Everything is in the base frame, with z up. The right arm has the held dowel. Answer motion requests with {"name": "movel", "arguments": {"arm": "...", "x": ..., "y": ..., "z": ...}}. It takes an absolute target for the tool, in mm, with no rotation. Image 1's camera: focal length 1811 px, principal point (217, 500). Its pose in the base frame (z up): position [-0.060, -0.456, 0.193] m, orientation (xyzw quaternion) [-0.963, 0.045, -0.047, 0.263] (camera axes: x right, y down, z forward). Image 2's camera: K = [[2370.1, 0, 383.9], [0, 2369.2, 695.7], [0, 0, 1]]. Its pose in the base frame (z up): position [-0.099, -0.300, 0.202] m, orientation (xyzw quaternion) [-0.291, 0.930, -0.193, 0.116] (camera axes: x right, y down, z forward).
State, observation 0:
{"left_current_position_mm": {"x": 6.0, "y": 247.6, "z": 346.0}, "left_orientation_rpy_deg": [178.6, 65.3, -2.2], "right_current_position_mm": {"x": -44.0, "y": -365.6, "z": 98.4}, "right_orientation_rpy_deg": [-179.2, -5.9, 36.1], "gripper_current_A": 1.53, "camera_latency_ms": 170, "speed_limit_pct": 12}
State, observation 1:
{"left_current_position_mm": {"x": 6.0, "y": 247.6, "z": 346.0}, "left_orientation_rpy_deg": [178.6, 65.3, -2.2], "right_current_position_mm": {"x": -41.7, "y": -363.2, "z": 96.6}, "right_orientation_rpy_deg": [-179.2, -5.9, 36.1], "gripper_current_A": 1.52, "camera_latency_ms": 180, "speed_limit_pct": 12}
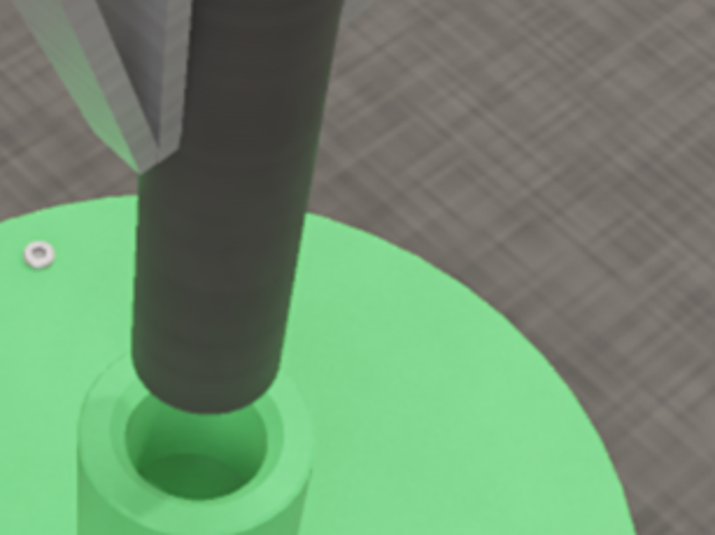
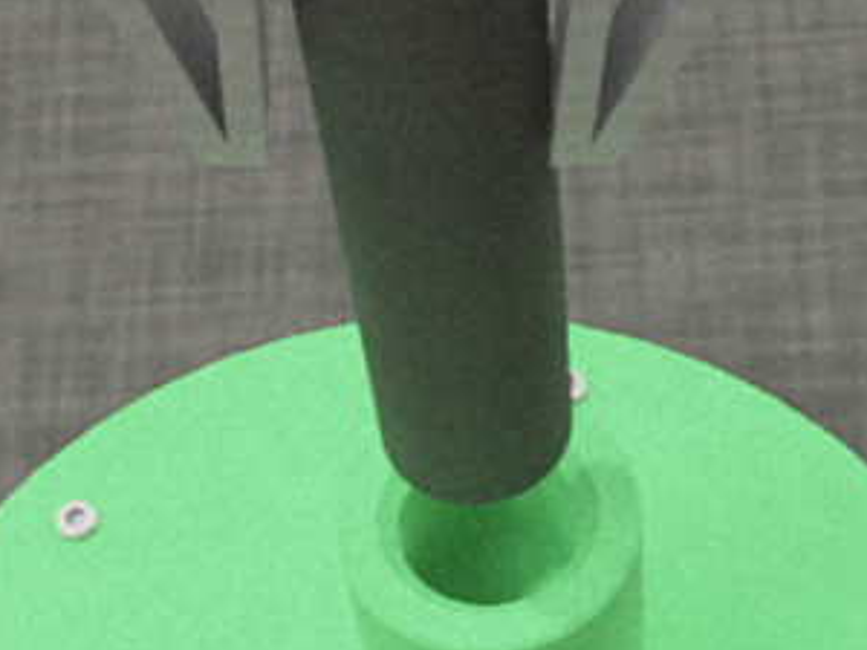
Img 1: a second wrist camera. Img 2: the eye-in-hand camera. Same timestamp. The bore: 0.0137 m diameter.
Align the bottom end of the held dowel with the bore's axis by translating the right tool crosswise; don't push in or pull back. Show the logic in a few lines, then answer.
Now at {"x": -41.7, "y": -363.2, "z": 96.6}
Move by {"x": 0.0, "y": 0.1, "z": 0.0}
x: -41.7 + 0.0 = -41.7
y: -363.2 + 0.1 = -363.1
z: 96.6 + 0.0 = 96.6
So: {"name": "movel", "arguments": {"arm": "right", "x": -41.7, "y": -363.1, "z": 96.6}}
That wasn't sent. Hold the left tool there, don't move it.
{"name": "movel", "arguments": {"arm": "left", "x": 6.0, "y": 247.6, "z": 346.0}}
